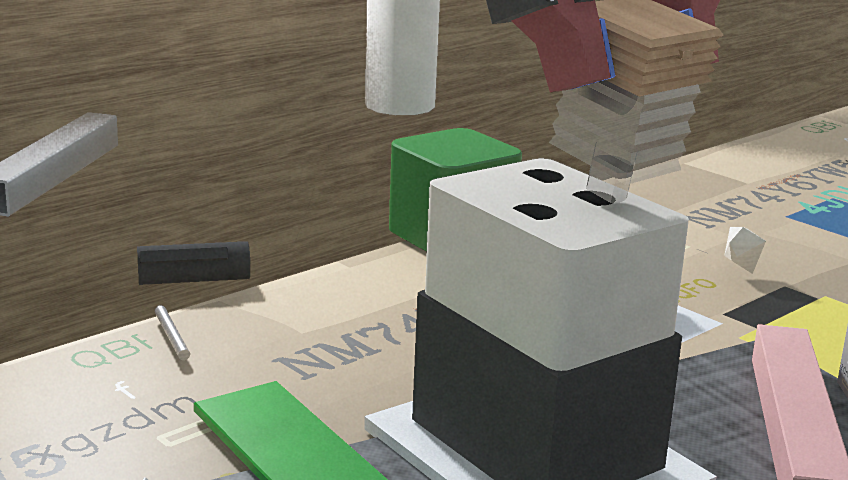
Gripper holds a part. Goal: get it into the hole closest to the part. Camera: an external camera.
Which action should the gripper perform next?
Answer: Tilt the part's rear end 6 degrees left and 5 degrees to the far side, pivoting on its leading end. Turn it 4 degrees clockwise, as seen from its rear end. Shift the part 4 mm left and 4 mm to the far side. Then push it straight in.
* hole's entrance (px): x=593, y=198
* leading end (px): x=606, y=193
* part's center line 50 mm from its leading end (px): x=637, y=53
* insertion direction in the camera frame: [-0.04, 0.93, 0.37]
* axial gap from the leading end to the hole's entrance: 3 mm
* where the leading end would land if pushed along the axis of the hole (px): x=605, y=202
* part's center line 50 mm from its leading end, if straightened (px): x=621, y=47
